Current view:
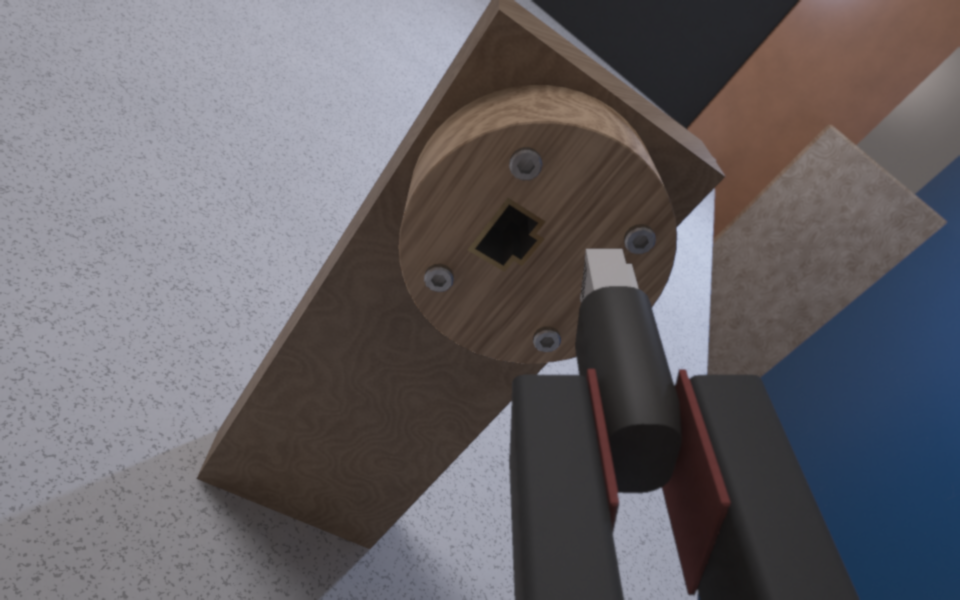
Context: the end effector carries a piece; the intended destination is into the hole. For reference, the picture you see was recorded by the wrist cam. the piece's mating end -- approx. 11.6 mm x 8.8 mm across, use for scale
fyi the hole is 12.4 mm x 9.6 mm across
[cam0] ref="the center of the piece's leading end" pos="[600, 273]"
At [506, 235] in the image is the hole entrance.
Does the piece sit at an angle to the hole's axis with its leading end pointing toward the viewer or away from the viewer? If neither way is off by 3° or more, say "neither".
Toward
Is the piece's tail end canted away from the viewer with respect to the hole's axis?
Yes
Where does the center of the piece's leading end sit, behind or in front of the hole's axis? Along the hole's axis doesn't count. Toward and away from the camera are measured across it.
Behind
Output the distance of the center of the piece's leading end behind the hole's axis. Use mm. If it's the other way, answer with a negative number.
3.6
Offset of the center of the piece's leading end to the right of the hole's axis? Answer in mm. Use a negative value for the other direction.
17.2
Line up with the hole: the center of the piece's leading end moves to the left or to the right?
Left
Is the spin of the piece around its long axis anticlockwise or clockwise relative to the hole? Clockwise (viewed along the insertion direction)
Anticlockwise
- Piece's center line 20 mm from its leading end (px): [615, 345]
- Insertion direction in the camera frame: [0.01, -0.58, 0.81]
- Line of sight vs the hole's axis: 29°
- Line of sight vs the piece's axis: 37°
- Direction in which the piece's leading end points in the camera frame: [0.01, -0.64, 0.76]
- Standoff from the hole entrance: 13.5 mm
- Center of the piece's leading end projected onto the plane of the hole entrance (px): [591, 238]
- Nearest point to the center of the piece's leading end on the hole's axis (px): [507, 270]
